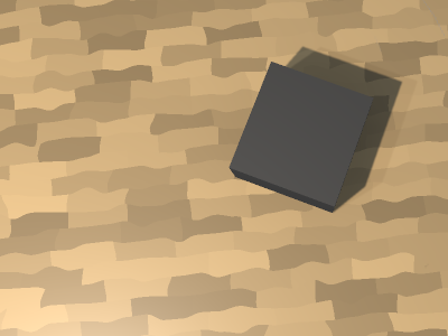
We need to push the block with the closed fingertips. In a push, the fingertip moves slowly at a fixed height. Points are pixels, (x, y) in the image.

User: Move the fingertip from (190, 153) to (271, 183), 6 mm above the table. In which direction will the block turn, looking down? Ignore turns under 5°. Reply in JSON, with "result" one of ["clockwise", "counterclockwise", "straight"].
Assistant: {"result": "counterclockwise"}

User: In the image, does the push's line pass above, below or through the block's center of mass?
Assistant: Below it

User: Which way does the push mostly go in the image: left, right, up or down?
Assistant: right
